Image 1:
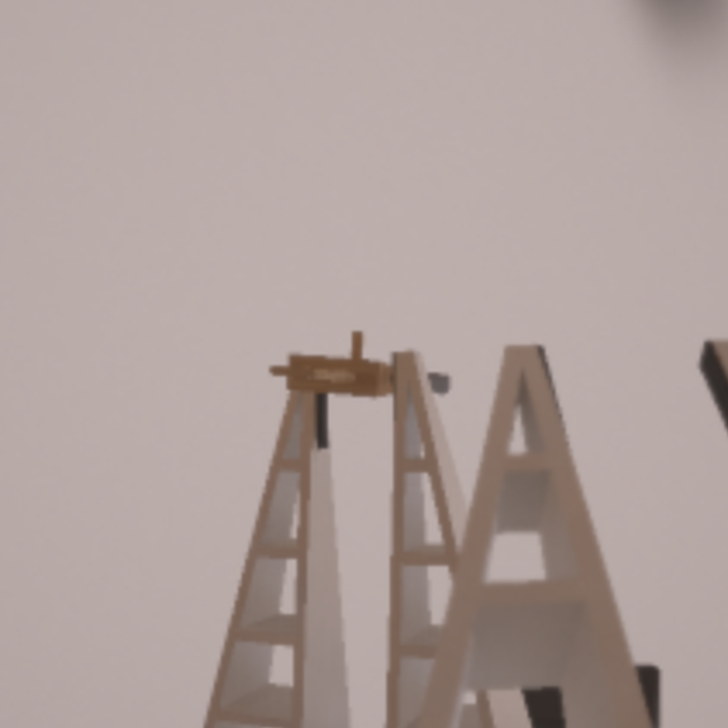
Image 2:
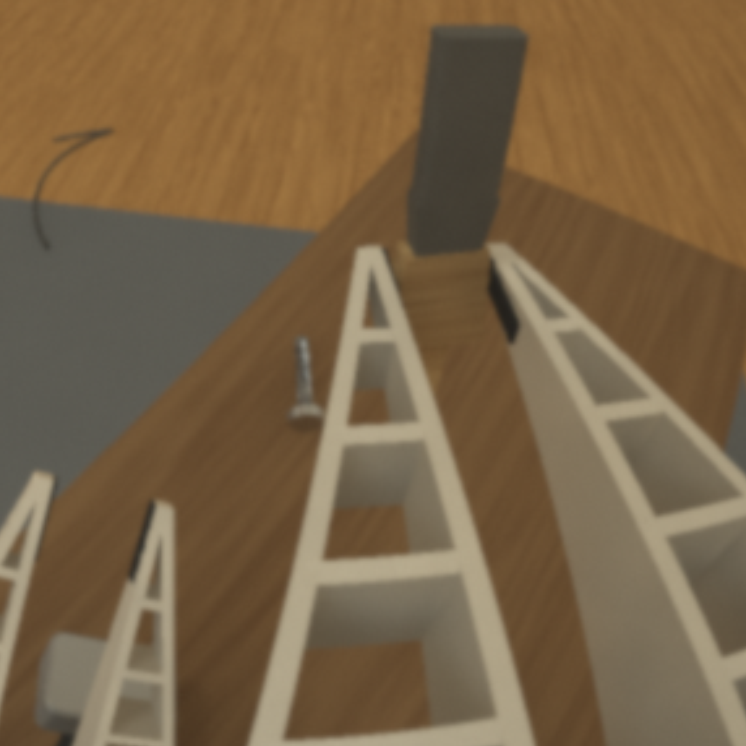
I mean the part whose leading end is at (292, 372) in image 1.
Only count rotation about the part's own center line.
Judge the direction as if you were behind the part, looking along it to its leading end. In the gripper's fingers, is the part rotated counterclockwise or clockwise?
counterclockwise
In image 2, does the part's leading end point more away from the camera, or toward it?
away
